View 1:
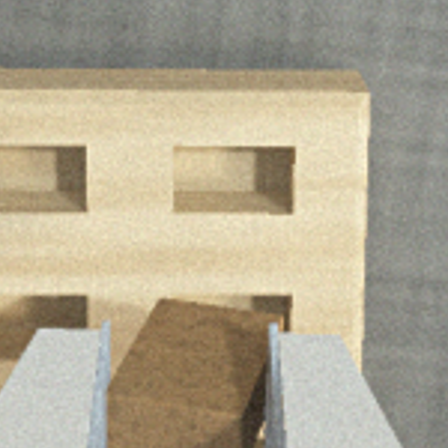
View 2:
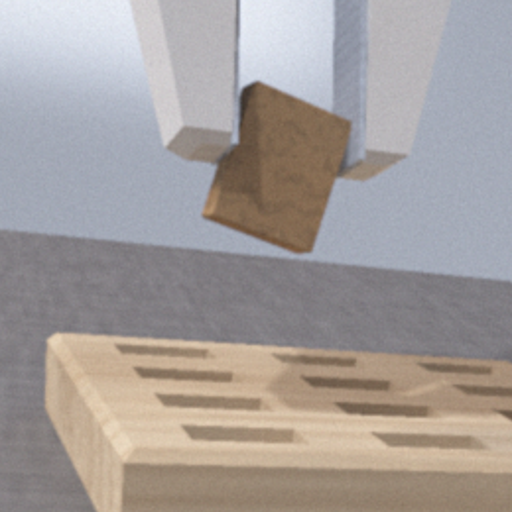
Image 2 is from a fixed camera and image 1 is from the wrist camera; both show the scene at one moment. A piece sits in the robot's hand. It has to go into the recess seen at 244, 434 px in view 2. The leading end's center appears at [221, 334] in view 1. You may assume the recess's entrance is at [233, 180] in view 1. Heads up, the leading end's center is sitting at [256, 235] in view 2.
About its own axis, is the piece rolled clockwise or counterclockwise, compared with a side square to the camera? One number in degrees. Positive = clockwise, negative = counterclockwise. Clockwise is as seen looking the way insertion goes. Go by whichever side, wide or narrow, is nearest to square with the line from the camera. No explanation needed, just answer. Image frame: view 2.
-12

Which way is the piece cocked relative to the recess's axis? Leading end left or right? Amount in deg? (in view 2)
13° left

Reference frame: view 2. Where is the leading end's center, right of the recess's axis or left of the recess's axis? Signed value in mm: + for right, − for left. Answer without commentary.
-0.4

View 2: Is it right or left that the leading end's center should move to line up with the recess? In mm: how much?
0.4 mm right

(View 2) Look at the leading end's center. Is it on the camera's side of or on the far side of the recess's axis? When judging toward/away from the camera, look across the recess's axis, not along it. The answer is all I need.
far side

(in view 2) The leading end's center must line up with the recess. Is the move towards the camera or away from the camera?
towards

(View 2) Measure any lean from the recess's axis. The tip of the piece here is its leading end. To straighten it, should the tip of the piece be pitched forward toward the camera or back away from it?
The tip should be pitched back away from the camera.
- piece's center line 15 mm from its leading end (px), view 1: [187, 403]
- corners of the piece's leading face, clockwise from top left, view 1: [160, 295], [283, 313], [282, 372], [160, 353]
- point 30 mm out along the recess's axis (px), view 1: [239, 255]
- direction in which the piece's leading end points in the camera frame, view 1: [0.26, -0.28, 0.93]
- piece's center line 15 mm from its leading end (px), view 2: [285, 143]
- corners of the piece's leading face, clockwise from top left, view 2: [200, 217], [212, 215], [311, 254], [297, 254]
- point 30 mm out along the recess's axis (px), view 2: [258, 237]
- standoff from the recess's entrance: 29.2 mm
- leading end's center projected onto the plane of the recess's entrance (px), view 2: [243, 419]
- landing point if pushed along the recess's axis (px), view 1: [218, 249]

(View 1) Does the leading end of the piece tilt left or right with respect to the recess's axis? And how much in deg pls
16° right
